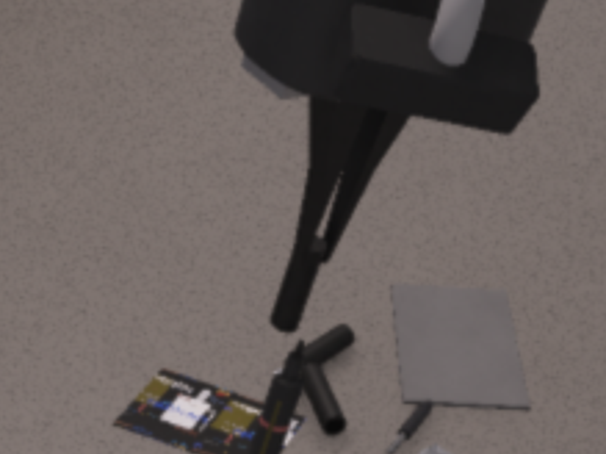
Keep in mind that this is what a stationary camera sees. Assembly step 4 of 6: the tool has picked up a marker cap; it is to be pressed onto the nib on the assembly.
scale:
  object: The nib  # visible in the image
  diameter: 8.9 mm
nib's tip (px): [301, 341]
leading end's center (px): [283, 324]
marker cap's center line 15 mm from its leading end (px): [292, 297]
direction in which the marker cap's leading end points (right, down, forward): [-0.28, 0.70, 0.65]
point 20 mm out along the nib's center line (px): [314, 303]
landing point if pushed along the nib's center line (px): [283, 326]
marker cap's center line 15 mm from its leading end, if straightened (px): [292, 295]
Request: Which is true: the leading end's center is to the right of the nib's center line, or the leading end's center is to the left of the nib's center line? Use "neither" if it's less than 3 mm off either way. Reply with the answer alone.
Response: left
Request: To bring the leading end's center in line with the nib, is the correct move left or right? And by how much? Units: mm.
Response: 10.1 mm right
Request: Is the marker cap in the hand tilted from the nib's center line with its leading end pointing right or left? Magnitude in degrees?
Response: 1° left
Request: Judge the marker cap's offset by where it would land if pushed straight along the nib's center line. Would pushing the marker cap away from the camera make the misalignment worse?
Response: Yes
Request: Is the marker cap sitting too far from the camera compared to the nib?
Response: Yes
